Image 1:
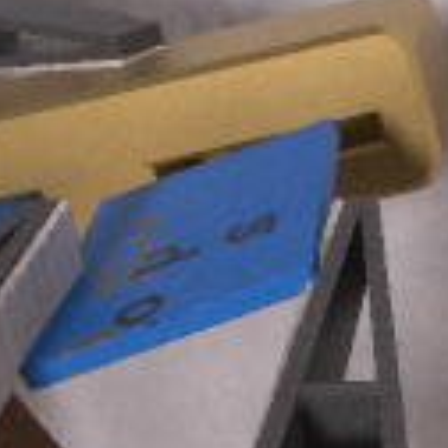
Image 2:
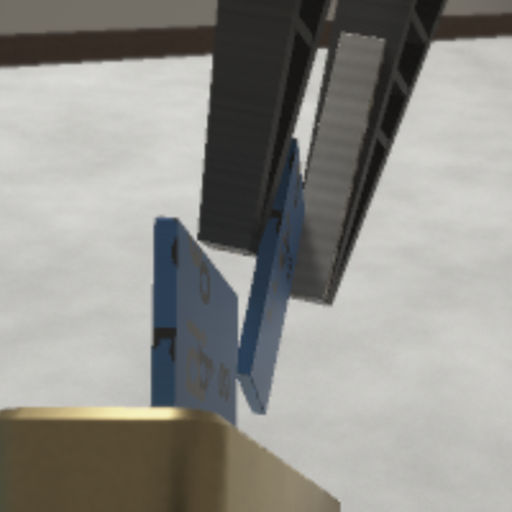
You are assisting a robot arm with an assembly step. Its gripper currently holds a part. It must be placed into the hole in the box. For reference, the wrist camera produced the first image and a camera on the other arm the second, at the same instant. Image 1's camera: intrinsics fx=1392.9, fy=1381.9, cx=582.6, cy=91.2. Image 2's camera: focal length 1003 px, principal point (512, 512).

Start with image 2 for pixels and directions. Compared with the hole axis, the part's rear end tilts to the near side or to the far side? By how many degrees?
1 degree to the far side
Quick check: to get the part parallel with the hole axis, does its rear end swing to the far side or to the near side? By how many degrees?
1 degree to the near side
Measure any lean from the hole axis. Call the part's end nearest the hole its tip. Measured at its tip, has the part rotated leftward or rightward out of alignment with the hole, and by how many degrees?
Leftward, 10°
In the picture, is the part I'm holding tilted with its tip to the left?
Yes
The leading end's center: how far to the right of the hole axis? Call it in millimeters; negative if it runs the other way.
-2.7
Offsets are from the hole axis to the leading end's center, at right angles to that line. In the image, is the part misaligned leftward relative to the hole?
Yes
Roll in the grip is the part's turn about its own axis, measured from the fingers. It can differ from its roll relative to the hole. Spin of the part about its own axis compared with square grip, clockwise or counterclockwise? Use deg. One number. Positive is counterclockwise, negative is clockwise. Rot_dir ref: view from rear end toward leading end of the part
18
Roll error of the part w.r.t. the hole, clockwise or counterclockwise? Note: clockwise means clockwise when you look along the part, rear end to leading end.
counterclockwise
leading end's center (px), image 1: (221, 166)
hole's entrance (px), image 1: (266, 156)
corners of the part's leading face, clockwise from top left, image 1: (101, 199), (331, 115), (340, 134), (111, 217)
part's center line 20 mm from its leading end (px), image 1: (192, 259)
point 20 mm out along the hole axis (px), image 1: (224, 209)
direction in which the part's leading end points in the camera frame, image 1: [-0.12, -0.34, 0.93]
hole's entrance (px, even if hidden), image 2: (270, 486)
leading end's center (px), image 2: (250, 396)
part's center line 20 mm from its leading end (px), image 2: (278, 257)
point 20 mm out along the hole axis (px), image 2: (271, 342)
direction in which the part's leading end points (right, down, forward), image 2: [-0.16, 0.98, -0.14]
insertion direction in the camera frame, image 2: [0.01, 1.00, -0.08]
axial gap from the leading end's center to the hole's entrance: 12.2 mm
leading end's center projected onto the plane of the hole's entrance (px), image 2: (249, 485)
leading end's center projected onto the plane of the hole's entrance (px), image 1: (247, 137)
